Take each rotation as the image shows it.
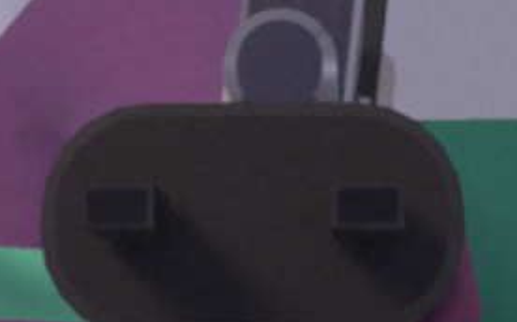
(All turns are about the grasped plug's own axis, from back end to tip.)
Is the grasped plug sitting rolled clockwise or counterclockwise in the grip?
counterclockwise
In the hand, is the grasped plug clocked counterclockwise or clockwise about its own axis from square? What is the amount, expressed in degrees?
6.6° counterclockwise
